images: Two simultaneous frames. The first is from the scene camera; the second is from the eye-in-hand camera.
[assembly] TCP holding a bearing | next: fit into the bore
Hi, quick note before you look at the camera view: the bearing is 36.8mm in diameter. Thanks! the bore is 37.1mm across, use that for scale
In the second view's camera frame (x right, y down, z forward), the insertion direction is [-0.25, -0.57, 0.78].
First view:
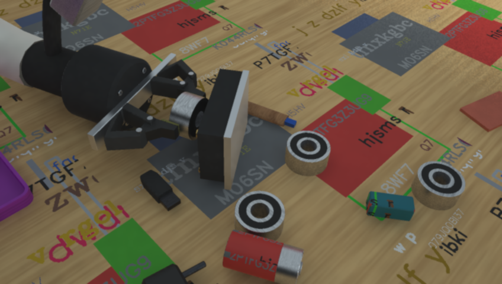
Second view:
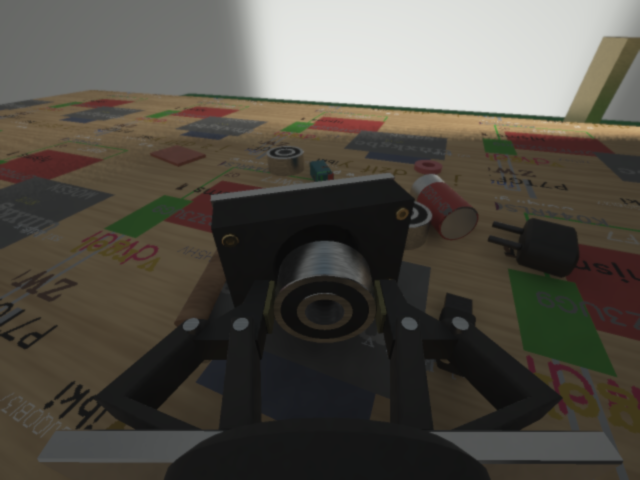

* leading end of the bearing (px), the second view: [324, 277]
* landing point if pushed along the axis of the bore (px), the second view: [318, 262]
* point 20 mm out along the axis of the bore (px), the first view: [186, 117]
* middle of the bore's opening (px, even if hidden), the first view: [210, 120]
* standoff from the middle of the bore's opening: 9.4 mm
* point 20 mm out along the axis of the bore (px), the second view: [331, 296]
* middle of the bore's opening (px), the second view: [318, 262]
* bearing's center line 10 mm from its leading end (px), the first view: [188, 115]
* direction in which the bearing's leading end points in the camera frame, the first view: [0.91, 0.31, -0.26]
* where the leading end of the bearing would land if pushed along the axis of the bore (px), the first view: [210, 120]
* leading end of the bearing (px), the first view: [199, 119]
